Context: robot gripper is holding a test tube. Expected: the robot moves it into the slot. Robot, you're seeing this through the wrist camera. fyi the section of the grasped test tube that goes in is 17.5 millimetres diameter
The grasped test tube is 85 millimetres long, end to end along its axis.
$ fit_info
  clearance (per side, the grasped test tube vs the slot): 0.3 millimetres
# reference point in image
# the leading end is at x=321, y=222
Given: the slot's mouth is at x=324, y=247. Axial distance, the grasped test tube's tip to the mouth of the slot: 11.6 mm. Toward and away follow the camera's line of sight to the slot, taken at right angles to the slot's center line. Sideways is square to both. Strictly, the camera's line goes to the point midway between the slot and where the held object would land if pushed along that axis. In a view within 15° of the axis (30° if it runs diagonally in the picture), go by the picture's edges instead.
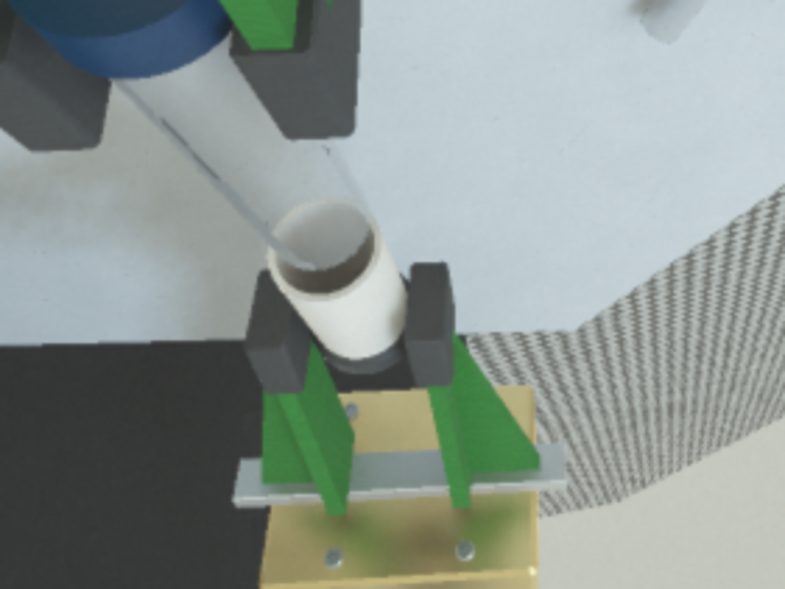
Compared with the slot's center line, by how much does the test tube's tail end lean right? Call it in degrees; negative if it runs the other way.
-3
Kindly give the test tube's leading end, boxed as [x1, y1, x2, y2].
[274, 179, 366, 266]
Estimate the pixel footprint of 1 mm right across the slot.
5.8
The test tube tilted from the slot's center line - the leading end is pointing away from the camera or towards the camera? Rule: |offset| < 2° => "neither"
Away
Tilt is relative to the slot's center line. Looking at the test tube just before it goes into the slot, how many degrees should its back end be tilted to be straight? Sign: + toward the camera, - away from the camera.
-3°
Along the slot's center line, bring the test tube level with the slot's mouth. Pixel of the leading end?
x=334, y=246
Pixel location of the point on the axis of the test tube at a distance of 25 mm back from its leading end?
x=282, y=170
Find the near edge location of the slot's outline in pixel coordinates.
x=347, y=286
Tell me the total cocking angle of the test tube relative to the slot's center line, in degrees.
4
